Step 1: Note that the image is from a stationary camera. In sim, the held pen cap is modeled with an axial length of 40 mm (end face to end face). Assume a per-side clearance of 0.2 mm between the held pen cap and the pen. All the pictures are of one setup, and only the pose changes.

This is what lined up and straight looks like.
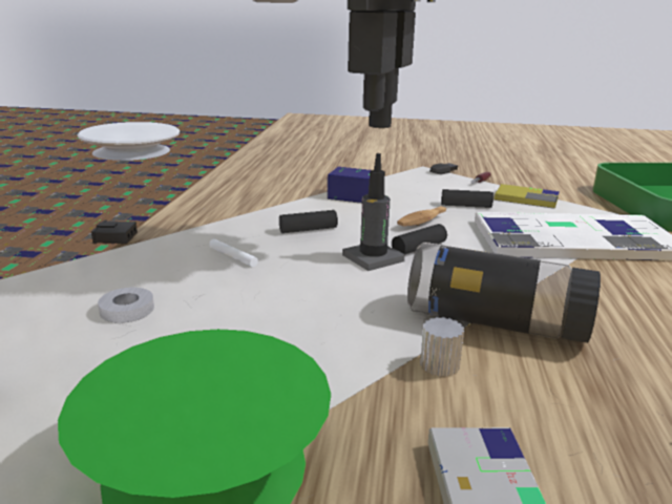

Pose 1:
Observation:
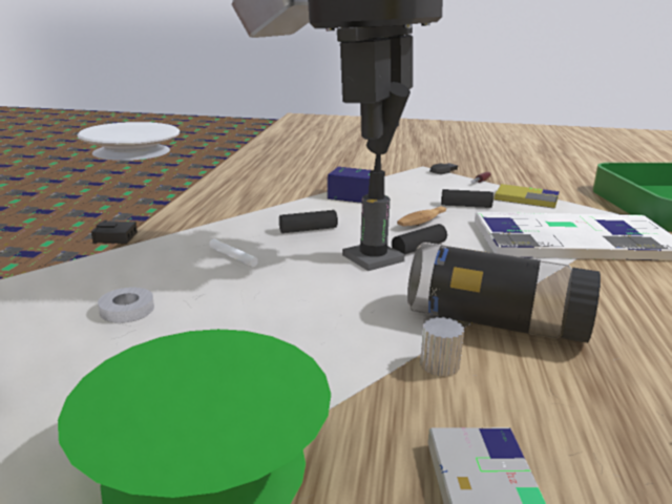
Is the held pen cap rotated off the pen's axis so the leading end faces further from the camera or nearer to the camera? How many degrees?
23° further
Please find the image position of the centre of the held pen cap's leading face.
[376, 147]
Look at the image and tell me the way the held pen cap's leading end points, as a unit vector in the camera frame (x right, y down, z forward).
[-0.25, 0.66, 0.71]
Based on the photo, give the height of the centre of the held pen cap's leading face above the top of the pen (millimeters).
3.9

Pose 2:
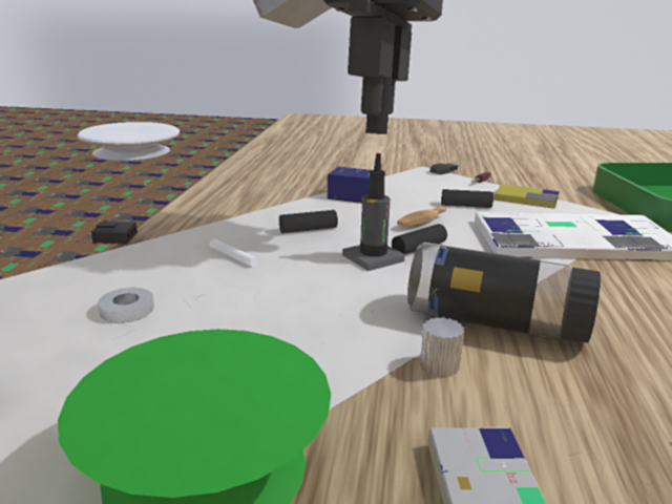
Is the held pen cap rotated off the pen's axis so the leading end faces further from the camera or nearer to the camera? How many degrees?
8° nearer
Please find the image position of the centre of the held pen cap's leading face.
[376, 133]
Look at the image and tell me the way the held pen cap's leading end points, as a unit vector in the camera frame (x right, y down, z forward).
[-0.05, 0.97, 0.25]
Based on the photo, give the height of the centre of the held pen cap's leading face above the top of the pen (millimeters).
9.3

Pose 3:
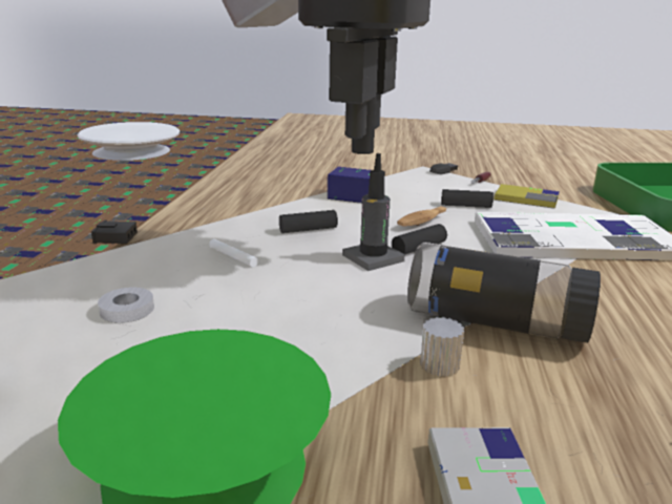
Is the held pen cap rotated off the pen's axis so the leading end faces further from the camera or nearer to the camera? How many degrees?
0°
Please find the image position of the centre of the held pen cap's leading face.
[362, 152]
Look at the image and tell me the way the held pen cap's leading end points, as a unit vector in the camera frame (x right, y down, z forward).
[-0.02, 0.92, 0.39]
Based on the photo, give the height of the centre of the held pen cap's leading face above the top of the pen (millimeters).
2.2

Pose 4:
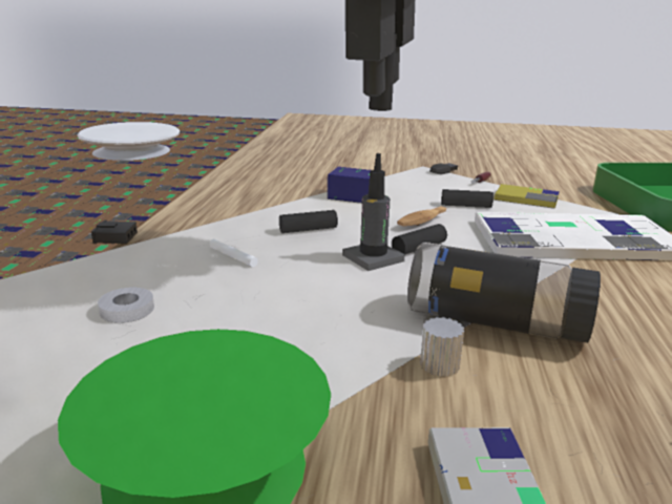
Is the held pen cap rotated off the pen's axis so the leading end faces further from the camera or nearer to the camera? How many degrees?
0°
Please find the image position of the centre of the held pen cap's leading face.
[380, 109]
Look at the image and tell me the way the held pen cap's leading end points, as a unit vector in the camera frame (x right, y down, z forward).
[-0.02, 0.92, 0.38]
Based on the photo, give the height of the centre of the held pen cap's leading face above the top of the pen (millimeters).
26.8

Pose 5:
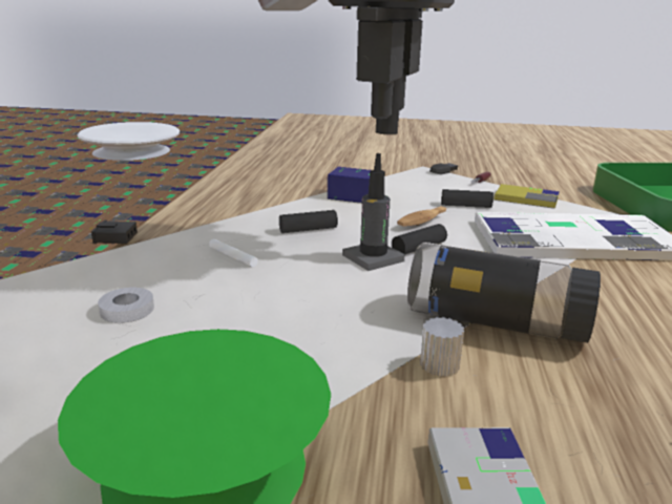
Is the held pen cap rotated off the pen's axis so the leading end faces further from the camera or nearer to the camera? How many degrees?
3° nearer
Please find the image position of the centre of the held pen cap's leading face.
[386, 133]
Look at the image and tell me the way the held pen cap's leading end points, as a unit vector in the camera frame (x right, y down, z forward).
[-0.05, 0.94, 0.33]
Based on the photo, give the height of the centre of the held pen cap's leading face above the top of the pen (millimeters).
11.6

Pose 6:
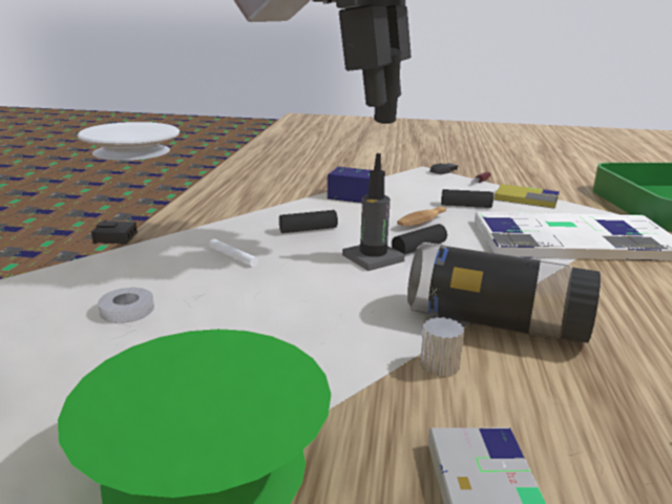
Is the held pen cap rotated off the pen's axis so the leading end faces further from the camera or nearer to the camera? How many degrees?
14° further
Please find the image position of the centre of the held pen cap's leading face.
[384, 119]
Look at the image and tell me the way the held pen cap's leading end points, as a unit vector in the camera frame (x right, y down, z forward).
[-0.01, 0.80, 0.59]
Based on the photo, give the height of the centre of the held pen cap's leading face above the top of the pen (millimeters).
18.5

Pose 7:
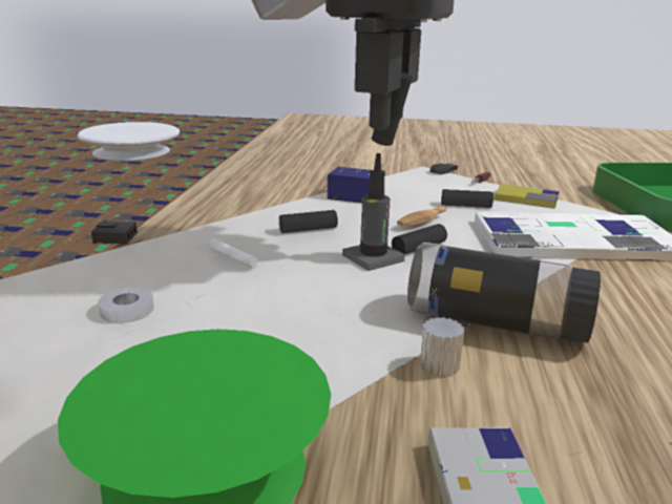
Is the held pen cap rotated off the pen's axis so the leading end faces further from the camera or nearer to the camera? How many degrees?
8° further
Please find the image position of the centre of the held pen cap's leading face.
[381, 141]
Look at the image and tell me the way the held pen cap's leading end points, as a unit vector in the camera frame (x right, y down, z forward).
[-0.22, 0.82, 0.52]
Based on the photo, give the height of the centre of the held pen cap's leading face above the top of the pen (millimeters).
6.9
